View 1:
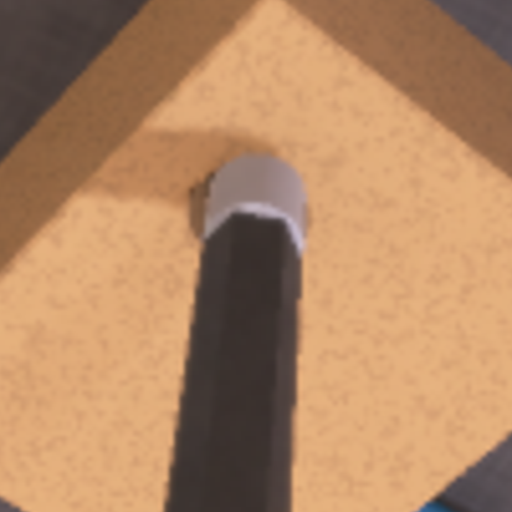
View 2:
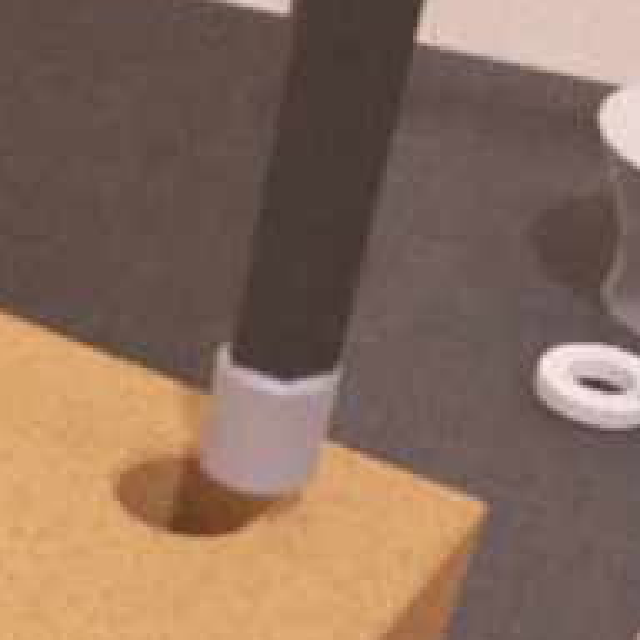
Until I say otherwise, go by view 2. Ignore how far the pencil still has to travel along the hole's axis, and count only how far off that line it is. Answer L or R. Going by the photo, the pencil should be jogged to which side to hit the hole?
L
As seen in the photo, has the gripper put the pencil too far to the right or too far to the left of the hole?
It has put it too far to the right.
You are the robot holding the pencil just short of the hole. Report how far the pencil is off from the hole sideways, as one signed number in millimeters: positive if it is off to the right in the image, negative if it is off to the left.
+6 mm
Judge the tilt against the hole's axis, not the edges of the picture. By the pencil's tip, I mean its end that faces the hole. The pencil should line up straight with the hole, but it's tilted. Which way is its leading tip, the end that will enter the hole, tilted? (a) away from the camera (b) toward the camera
b
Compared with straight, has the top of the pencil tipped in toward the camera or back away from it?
It has tipped 2 degrees back away from the camera.
